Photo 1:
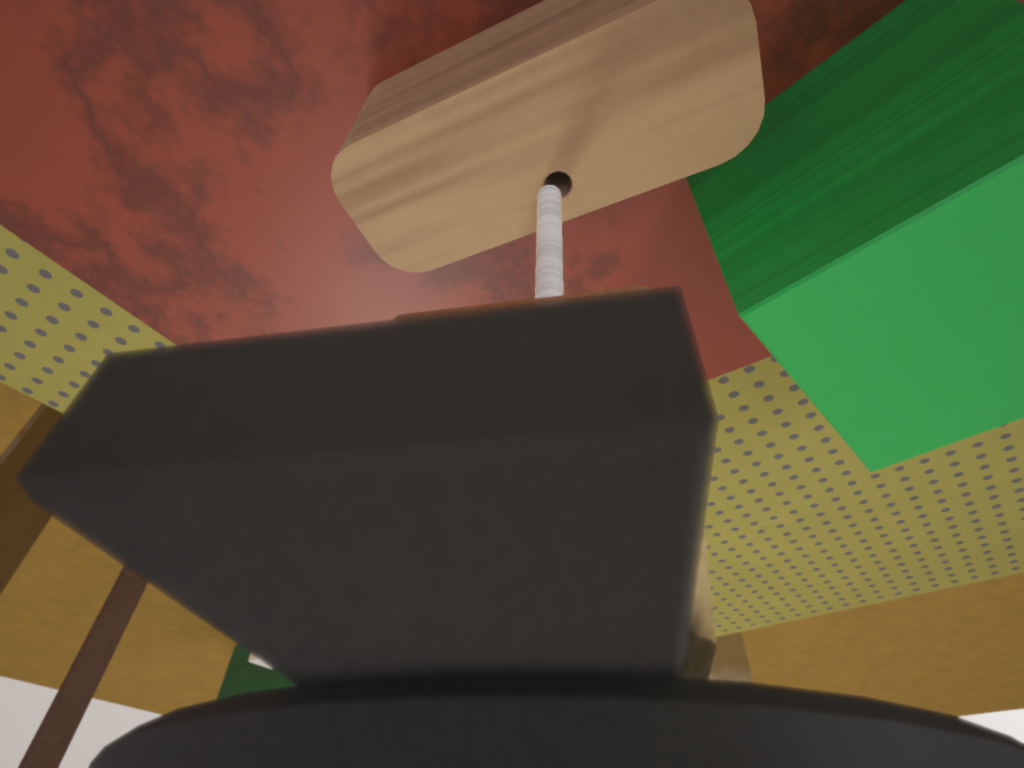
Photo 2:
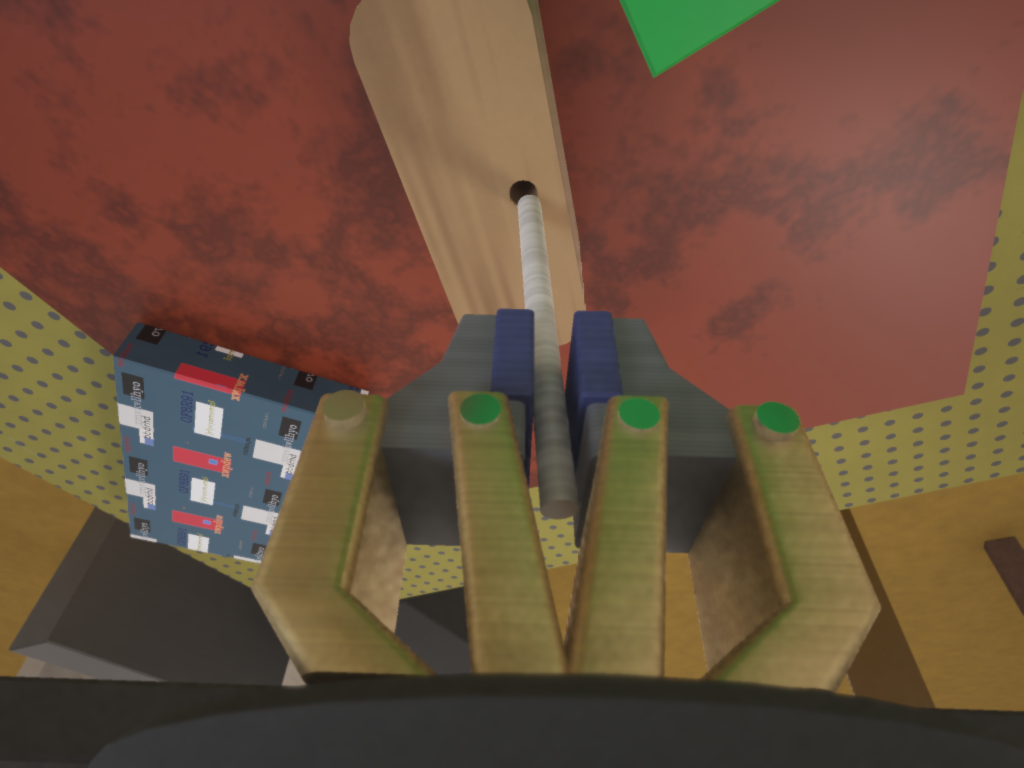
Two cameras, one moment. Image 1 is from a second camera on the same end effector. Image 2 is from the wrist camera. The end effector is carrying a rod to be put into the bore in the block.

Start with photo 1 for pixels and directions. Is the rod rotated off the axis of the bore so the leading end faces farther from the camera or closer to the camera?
Closer
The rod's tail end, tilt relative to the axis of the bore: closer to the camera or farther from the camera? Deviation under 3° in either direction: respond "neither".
Farther
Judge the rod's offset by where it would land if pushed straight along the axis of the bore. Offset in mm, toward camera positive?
-1 mm
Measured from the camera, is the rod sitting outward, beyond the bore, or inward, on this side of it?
Outward
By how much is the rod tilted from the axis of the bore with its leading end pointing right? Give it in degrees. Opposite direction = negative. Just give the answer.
1
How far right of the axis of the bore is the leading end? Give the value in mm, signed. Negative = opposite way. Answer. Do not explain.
-2
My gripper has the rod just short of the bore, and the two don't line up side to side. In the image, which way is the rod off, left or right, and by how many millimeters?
Left, 2 mm
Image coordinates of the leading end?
(549, 195)
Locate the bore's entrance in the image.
(558, 185)
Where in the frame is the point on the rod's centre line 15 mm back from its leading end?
(549, 240)
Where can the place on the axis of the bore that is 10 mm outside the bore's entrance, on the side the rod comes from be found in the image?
(559, 210)
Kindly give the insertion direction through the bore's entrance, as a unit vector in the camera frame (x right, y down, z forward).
[0.03, -0.73, 0.69]
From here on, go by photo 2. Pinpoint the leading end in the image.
(529, 205)
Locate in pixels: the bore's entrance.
(523, 193)
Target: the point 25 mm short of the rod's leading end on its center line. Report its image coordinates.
(536, 280)
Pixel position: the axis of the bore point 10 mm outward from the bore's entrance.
(522, 219)
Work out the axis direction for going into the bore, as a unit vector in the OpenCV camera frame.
[0.03, -0.73, 0.69]
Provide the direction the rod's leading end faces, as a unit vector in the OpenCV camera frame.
[-0.03, -0.74, 0.67]
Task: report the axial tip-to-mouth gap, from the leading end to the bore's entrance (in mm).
1
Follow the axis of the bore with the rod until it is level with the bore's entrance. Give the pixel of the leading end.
(529, 202)
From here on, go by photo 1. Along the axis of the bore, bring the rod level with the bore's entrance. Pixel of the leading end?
(549, 192)
